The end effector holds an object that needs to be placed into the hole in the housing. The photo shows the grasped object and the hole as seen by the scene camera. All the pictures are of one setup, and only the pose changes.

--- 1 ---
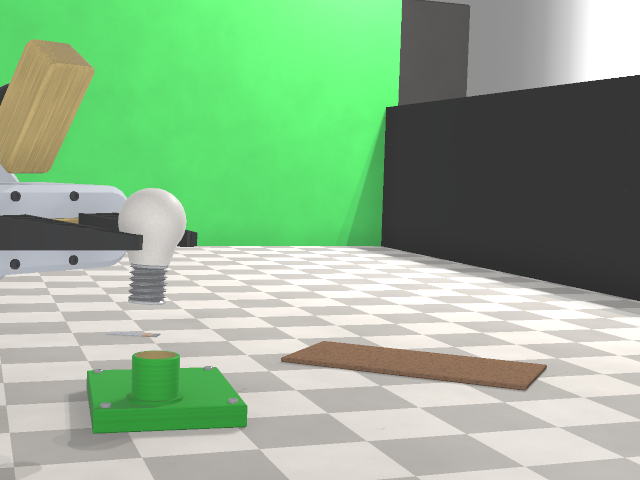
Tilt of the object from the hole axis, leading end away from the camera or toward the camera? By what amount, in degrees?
Toward, 2°

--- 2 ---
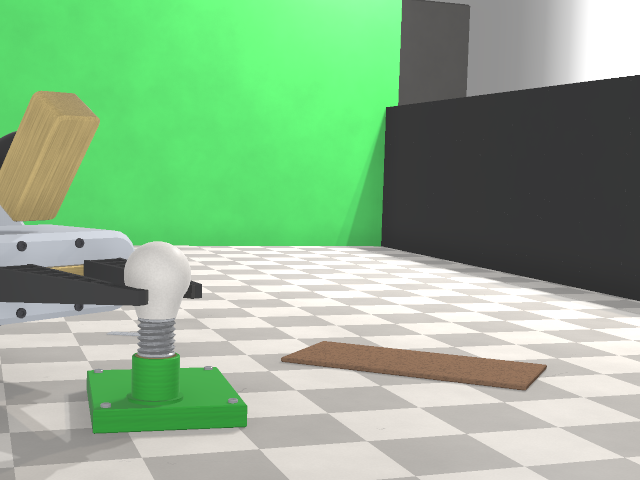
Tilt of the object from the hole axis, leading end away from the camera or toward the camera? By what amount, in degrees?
0°

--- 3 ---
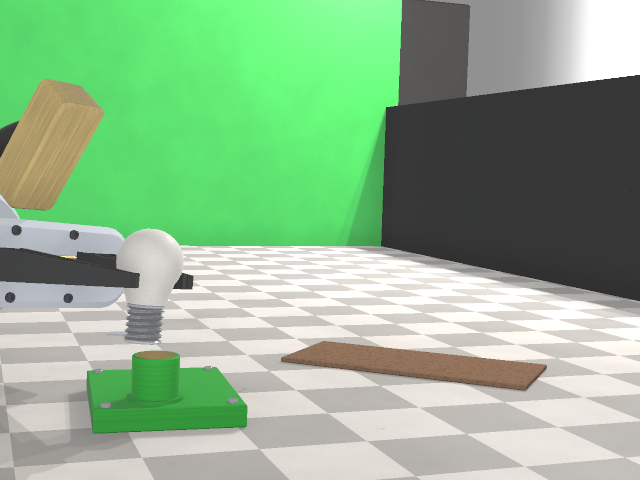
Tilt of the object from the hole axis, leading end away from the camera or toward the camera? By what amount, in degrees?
Toward, 4°

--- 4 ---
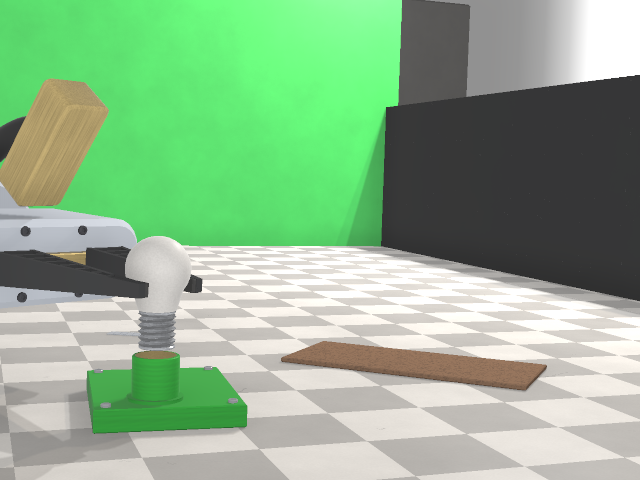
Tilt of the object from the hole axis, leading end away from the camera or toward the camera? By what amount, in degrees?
0°

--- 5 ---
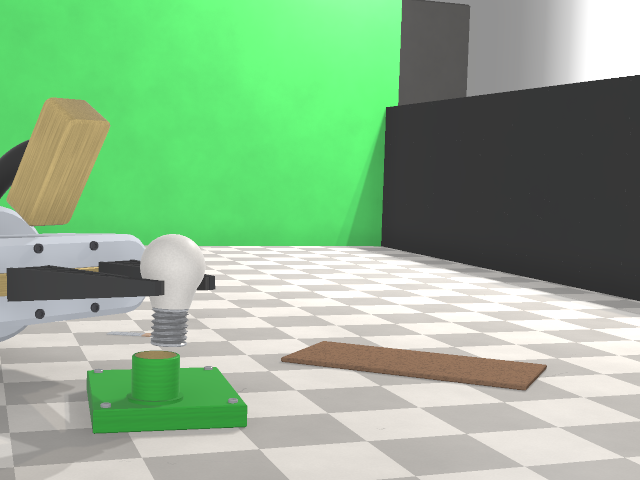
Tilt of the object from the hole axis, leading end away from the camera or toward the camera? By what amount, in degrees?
Toward, 2°

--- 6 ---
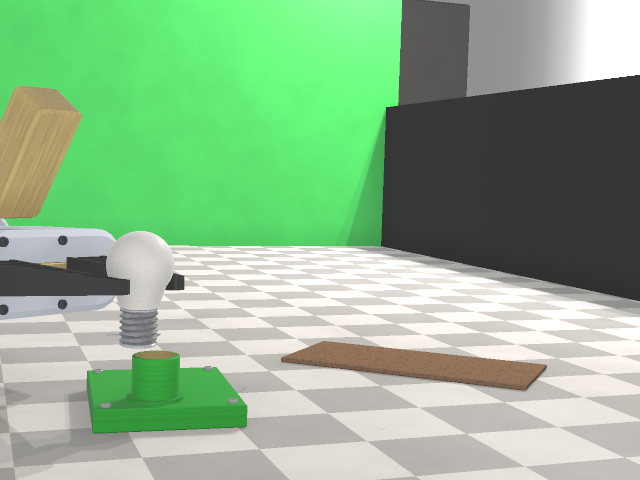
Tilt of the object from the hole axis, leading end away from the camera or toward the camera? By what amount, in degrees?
Away, 3°

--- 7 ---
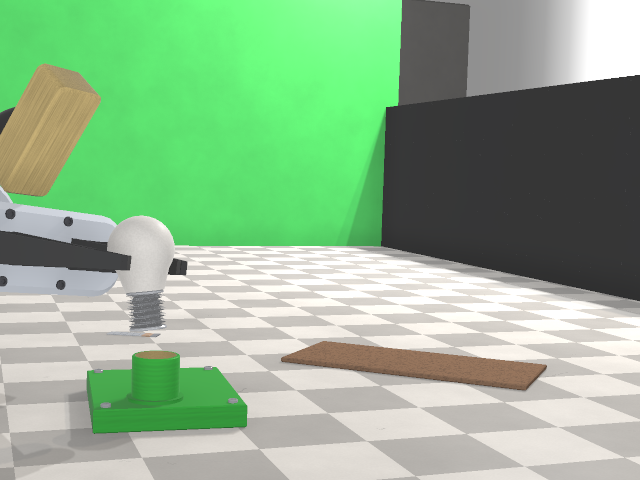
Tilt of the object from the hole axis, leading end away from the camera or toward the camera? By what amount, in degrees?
Toward, 6°

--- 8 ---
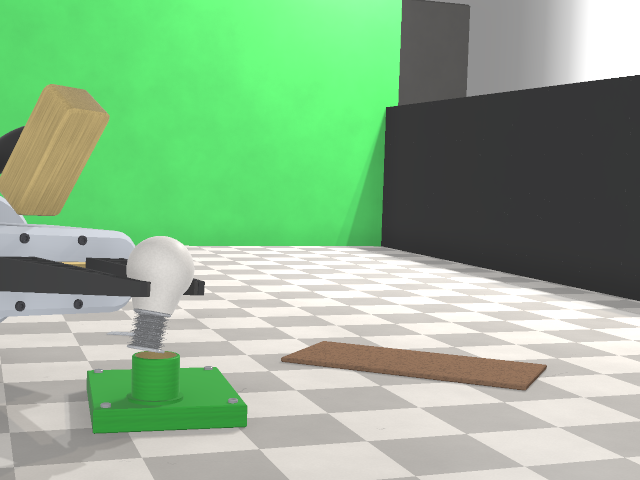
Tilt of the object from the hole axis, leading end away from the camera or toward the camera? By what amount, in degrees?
Toward, 10°
